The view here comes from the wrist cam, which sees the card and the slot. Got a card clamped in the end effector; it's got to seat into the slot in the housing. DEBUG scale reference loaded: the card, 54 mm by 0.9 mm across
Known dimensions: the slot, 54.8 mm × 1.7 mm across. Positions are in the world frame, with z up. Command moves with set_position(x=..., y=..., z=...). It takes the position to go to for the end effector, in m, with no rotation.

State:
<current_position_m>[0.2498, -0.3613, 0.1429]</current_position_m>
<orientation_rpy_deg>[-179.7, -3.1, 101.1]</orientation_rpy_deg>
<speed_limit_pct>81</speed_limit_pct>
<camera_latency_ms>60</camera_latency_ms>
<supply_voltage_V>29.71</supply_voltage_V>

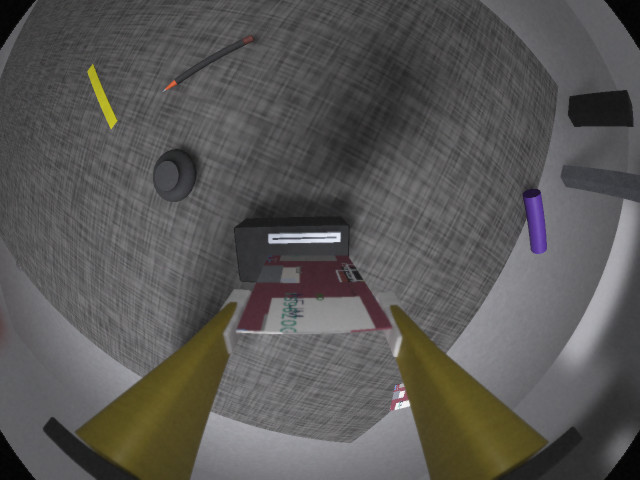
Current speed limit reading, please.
81%

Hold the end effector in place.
set_position(x=0.2498, y=-0.3613, z=0.1429)
